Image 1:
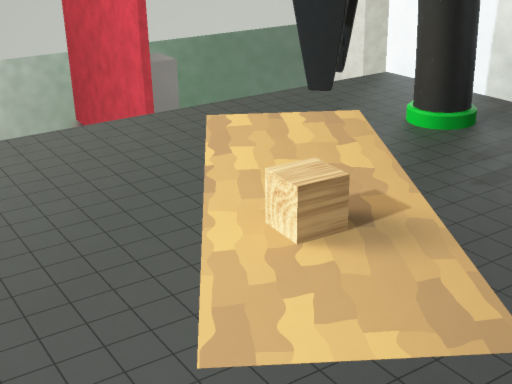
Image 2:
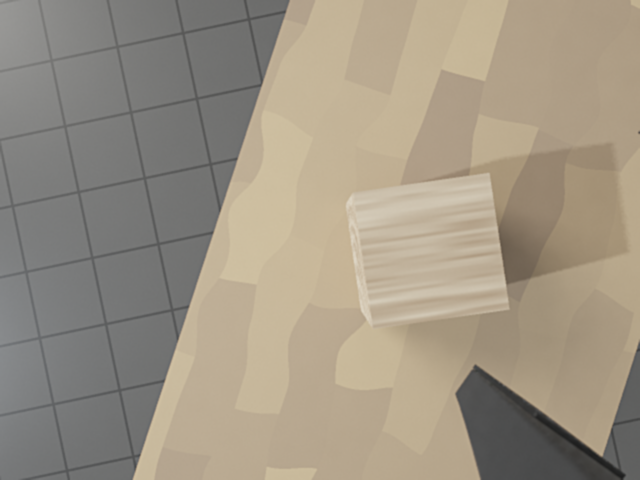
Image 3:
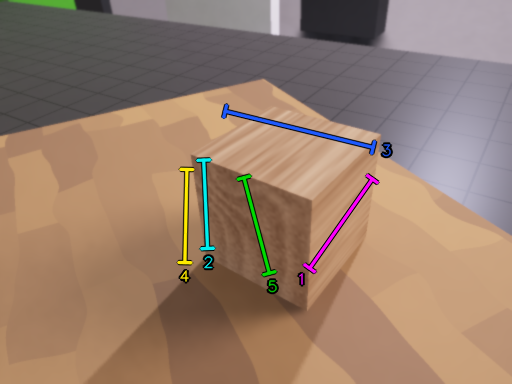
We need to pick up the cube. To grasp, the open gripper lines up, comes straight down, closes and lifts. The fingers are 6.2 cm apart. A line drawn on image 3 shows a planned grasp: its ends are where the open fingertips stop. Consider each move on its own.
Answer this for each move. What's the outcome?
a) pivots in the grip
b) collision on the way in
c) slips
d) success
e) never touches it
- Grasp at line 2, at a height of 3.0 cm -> c
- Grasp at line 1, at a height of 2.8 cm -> d
